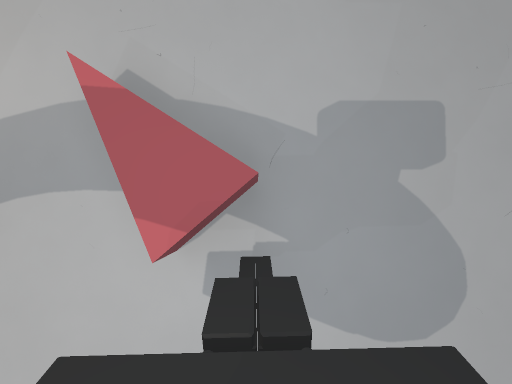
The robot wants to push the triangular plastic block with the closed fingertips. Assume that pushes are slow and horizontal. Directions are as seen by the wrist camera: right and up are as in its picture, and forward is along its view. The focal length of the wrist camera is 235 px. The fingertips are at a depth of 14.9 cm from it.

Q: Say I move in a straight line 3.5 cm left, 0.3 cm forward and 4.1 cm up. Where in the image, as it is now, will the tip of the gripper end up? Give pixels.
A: (201, 201)

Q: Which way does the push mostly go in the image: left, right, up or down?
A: up

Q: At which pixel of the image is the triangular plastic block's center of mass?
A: (170, 166)

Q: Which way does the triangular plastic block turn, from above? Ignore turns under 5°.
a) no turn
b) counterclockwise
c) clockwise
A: a

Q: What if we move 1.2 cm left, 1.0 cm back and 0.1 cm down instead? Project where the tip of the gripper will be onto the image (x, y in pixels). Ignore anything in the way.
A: (234, 272)

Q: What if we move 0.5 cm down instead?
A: (255, 273)
